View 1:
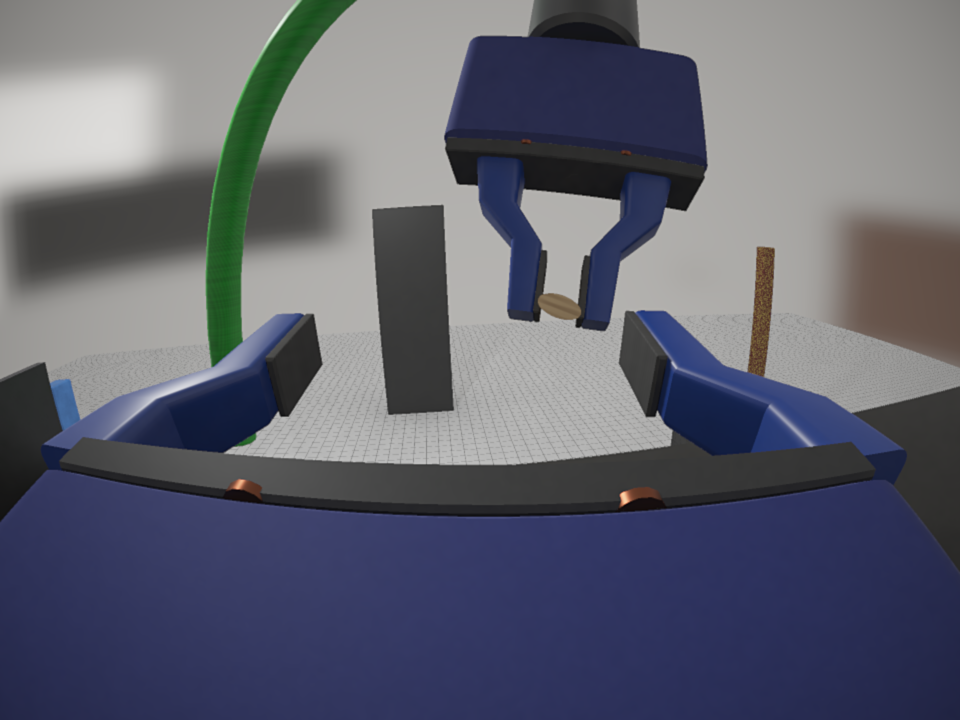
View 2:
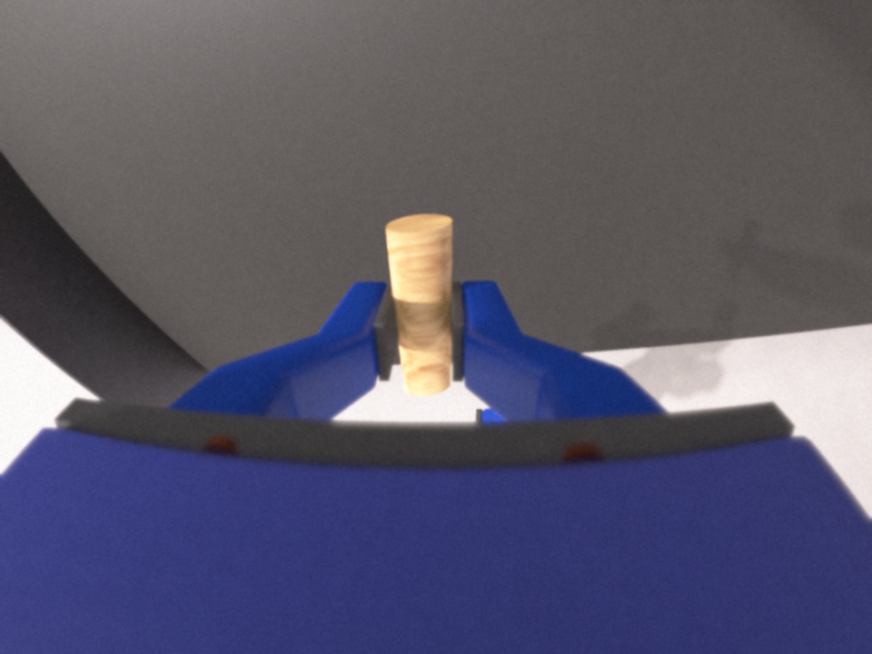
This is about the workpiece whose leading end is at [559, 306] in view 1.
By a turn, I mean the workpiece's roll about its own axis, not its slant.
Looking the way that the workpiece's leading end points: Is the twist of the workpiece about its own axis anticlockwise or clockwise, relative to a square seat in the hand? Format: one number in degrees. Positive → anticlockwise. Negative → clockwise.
13
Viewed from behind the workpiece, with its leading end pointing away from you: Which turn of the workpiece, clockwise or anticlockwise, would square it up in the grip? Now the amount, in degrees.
13° clockwise
